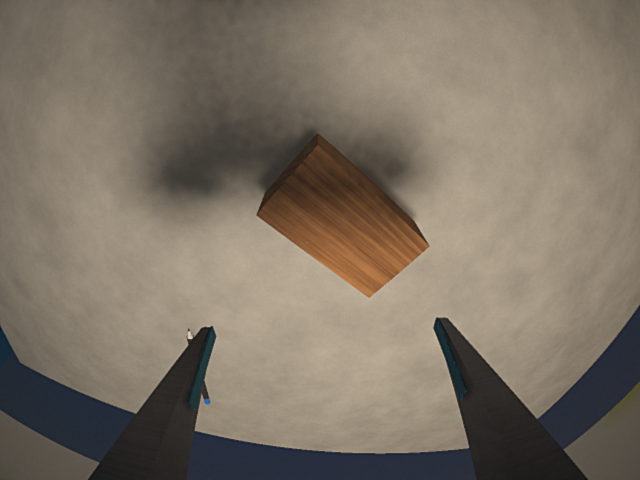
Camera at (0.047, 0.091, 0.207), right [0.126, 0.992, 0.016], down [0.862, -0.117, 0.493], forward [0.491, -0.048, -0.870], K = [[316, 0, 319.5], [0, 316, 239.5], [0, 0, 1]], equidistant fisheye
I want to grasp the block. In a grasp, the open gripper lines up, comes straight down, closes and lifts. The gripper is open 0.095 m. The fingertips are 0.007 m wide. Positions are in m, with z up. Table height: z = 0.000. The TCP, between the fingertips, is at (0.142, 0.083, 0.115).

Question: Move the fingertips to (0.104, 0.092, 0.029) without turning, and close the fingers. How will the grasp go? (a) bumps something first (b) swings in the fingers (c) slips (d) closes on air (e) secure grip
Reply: c

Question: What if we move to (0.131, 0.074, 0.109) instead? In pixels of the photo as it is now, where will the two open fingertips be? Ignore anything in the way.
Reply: (192, 303) and (413, 296)

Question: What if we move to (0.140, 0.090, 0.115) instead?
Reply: (229, 327) and (450, 316)

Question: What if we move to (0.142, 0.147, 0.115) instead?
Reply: (366, 318) and (551, 297)

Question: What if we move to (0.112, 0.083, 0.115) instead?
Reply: (190, 274) and (441, 265)
